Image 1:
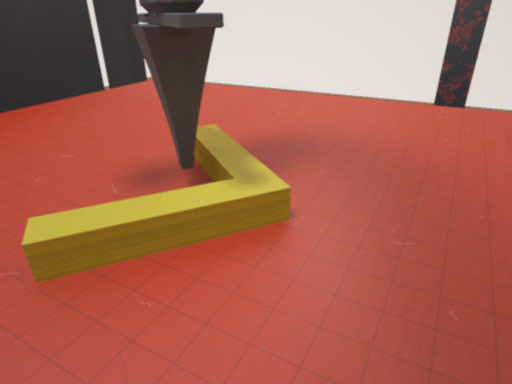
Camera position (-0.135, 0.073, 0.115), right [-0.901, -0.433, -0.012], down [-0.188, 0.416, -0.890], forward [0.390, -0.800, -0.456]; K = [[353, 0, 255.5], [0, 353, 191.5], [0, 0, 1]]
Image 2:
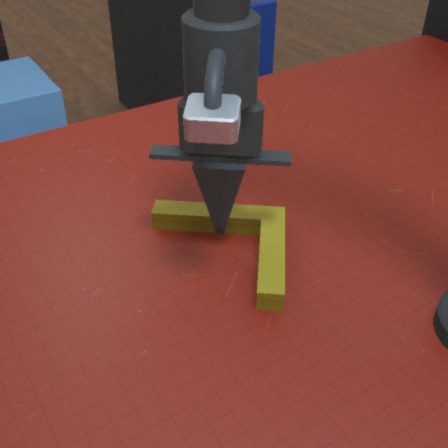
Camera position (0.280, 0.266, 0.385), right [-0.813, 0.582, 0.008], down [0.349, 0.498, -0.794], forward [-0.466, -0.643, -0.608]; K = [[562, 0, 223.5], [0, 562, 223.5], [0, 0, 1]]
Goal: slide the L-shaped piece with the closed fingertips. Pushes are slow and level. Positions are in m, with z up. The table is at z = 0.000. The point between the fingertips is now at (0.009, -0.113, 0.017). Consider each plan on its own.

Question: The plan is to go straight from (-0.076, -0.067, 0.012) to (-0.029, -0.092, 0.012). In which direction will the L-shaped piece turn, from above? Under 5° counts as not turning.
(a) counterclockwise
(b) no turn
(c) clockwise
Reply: b

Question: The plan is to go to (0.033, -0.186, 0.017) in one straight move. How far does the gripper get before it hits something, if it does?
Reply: About 0.031 m

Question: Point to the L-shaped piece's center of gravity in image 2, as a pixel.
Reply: (240, 236)
